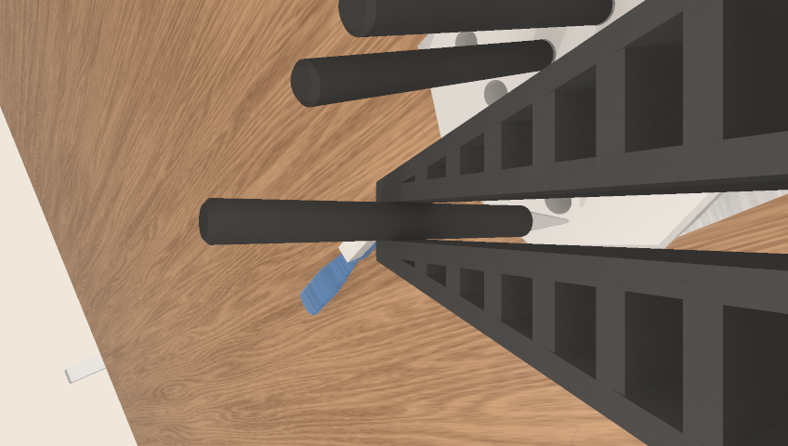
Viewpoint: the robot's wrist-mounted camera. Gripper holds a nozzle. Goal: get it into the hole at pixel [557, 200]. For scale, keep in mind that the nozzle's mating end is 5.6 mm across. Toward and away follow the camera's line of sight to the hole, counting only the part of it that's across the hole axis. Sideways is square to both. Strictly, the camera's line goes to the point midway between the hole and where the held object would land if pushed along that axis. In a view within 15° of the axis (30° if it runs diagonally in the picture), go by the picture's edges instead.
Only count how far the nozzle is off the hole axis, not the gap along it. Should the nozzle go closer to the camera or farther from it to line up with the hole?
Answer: Farther
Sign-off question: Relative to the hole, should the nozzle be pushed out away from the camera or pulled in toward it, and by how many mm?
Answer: Out away from the camera, 2.2 mm
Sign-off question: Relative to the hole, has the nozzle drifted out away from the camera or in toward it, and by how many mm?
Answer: In toward the camera, 2.2 mm
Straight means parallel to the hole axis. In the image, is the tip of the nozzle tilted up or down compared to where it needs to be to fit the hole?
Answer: down
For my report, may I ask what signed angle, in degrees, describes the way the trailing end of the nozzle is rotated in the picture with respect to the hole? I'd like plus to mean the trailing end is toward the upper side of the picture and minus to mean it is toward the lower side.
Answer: +18°
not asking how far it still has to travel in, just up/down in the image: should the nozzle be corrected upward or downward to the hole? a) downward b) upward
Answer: b
